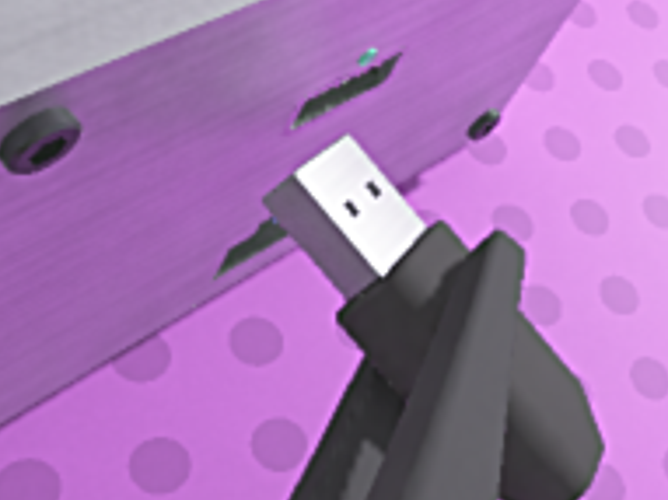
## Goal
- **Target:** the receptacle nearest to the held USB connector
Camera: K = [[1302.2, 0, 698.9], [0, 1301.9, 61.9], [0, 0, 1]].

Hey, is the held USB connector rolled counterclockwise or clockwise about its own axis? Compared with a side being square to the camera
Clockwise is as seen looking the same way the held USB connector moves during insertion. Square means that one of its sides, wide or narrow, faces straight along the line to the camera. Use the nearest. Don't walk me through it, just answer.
Counterclockwise
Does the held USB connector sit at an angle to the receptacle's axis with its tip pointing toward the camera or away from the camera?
Toward
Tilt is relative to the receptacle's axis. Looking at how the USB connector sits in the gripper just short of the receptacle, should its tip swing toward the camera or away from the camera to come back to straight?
Its tip should swing 15° away from the camera.
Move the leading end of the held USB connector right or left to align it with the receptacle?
Right
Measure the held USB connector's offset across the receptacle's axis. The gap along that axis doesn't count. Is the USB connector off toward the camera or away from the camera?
toward the camera
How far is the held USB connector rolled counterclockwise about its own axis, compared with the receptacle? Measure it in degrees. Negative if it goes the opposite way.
-25
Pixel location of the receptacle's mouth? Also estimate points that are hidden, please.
[347, 90]
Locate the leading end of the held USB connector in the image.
[304, 165]
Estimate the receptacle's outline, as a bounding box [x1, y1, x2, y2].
[288, 50, 403, 131]
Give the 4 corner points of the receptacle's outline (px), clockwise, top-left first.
[305, 99], [403, 50], [385, 81], [288, 131]
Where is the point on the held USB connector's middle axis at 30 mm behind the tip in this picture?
[513, 410]
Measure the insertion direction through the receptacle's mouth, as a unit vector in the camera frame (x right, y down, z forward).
[-0.68, -0.72, 0.14]
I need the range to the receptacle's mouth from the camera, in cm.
13.2 cm
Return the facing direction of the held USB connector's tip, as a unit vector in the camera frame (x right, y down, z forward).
[-0.62, -0.78, -0.11]
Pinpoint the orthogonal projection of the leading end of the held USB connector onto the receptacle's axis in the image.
[379, 125]
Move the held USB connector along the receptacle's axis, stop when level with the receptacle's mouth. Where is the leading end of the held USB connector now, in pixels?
[271, 127]
